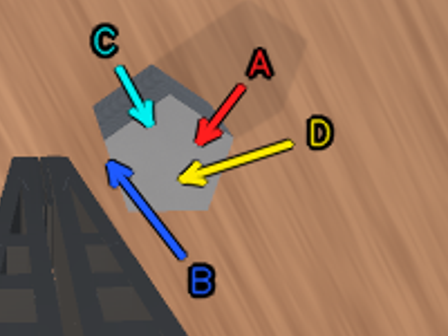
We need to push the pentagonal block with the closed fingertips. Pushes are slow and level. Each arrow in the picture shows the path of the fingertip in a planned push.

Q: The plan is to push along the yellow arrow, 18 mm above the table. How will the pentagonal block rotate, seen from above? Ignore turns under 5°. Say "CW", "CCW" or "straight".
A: CW

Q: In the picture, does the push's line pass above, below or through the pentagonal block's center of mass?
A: Below it

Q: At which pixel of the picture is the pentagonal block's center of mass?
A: (159, 140)

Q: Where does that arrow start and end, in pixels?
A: From (289, 144) to (183, 178)
